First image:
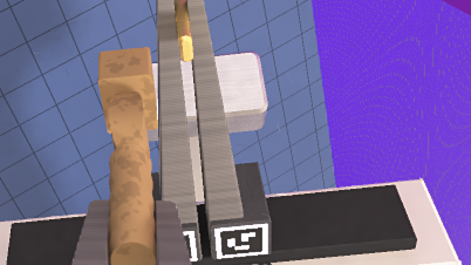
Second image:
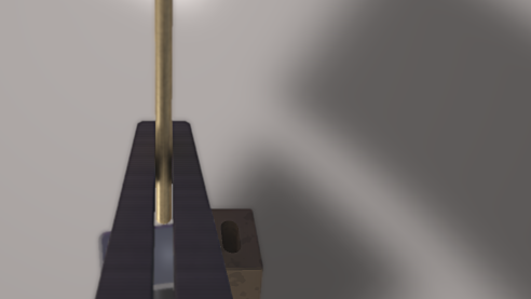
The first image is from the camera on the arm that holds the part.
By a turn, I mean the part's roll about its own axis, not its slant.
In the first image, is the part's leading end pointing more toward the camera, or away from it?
away

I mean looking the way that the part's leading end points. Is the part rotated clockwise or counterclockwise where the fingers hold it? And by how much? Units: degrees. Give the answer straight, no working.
counterclockwise, 7.1 degrees
